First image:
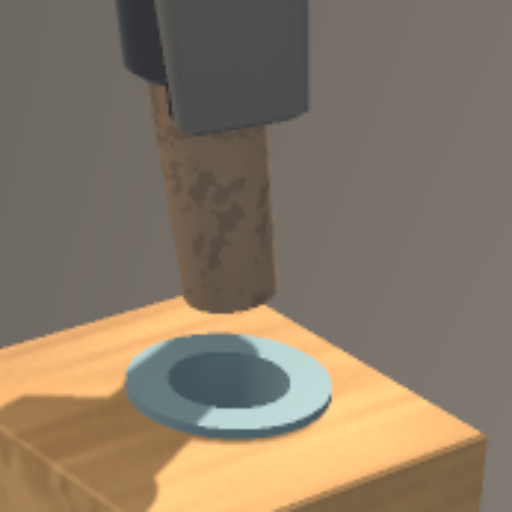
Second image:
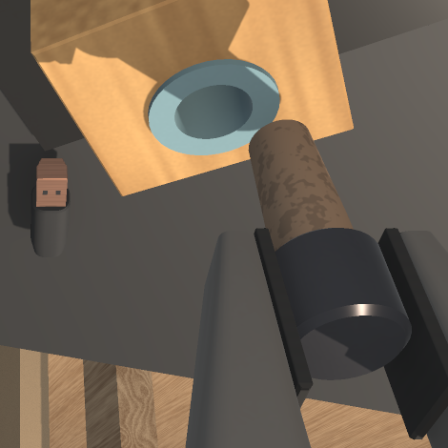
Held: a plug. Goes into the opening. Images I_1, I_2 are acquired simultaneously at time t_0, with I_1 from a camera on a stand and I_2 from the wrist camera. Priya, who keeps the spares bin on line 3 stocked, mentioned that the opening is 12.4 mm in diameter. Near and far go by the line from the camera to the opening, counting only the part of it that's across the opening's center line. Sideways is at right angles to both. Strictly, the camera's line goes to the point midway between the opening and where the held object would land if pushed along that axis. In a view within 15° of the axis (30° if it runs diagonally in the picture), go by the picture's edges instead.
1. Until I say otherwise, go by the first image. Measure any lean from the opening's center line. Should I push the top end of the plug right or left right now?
Right
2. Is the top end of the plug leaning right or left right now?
Left
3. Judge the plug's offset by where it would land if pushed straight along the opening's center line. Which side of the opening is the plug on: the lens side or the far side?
the far side
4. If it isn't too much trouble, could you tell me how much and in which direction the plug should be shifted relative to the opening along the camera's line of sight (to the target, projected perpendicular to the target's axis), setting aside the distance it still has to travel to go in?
11 mm toward the camera
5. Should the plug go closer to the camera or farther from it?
Closer
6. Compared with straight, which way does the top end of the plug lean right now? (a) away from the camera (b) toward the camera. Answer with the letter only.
b
